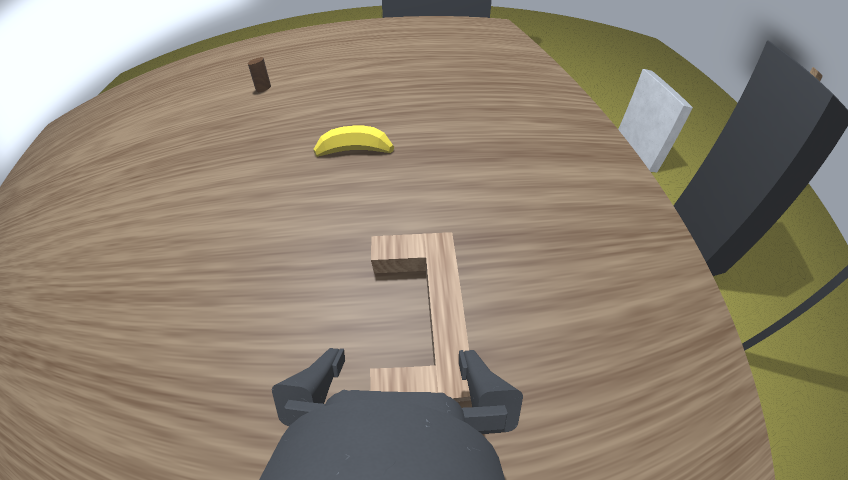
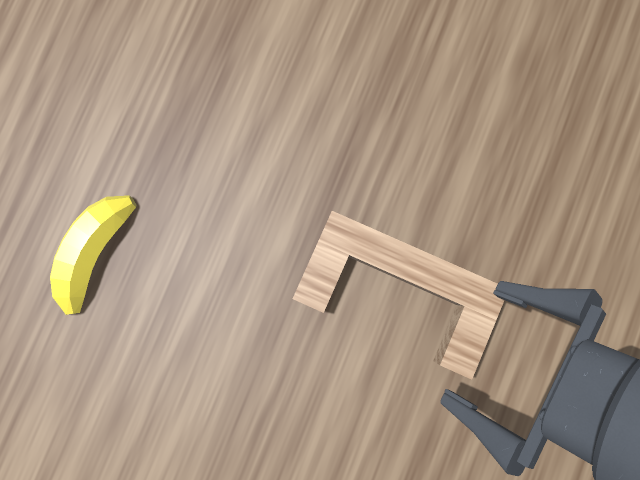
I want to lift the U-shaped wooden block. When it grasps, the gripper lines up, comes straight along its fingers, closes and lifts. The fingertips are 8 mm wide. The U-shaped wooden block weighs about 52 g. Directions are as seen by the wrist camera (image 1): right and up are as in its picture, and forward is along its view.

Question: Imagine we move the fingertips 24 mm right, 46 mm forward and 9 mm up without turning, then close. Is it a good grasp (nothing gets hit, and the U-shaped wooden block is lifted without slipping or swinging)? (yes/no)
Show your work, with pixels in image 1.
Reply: Open fingertips: (396, 319) and (487, 319)
Their height above the table: 21 mm
Way in: clear.
The fingers overlap it by 1 mm from their tips.
They meet a corner or a slope.
That's too steep for friction to hold.
Answer: no

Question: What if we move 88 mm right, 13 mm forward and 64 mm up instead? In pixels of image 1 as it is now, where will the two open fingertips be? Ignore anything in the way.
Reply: (507, 233) and (600, 234)

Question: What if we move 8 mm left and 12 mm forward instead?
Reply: (335, 346) and (441, 349)

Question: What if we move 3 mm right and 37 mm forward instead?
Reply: (362, 335) and (456, 335)

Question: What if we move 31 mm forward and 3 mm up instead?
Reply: (356, 333) and (453, 334)

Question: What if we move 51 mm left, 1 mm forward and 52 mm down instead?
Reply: (271, 423) and (366, 434)

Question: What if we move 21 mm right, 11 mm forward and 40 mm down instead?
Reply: (387, 411) and (488, 409)

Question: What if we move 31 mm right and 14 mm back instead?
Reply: (400, 366) and (522, 362)

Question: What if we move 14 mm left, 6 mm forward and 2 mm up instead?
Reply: (323, 345) and (431, 348)
